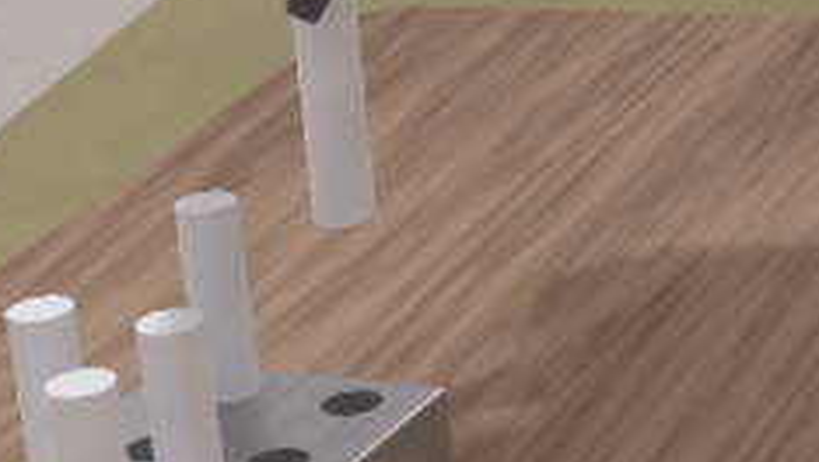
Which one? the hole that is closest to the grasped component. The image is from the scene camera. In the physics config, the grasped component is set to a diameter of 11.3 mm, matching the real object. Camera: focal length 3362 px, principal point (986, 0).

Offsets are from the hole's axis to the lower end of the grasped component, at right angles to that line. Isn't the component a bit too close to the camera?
No

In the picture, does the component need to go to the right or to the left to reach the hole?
It needs to go to the left.
